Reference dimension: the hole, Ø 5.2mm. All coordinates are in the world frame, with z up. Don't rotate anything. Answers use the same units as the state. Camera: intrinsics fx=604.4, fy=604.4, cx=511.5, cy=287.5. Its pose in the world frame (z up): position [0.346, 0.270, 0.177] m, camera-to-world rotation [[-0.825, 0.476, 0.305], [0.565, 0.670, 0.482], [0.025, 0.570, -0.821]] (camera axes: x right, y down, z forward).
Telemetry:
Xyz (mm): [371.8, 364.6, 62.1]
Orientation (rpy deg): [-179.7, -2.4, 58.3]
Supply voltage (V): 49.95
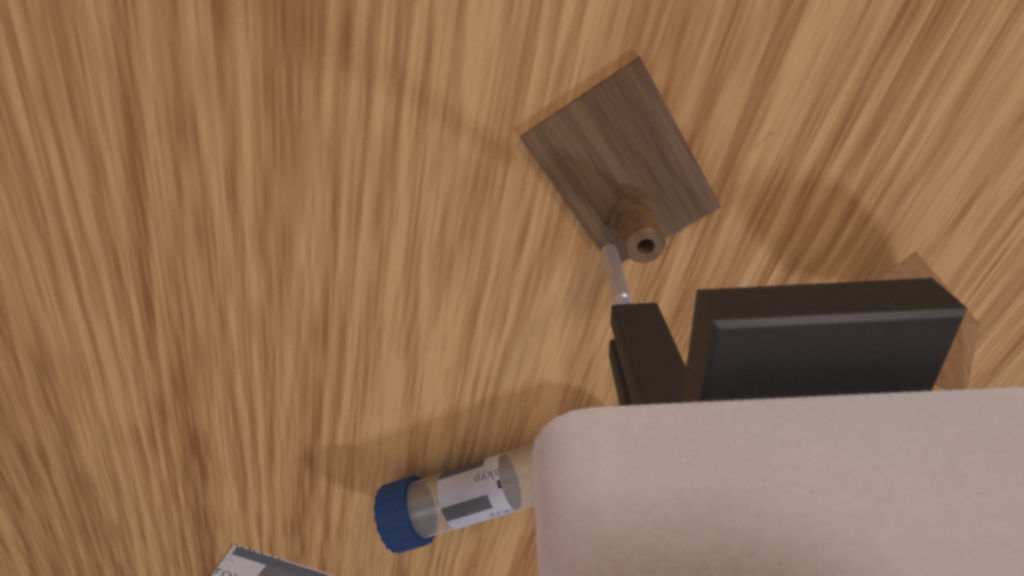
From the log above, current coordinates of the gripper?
[371.8, 364.6, 62.1]
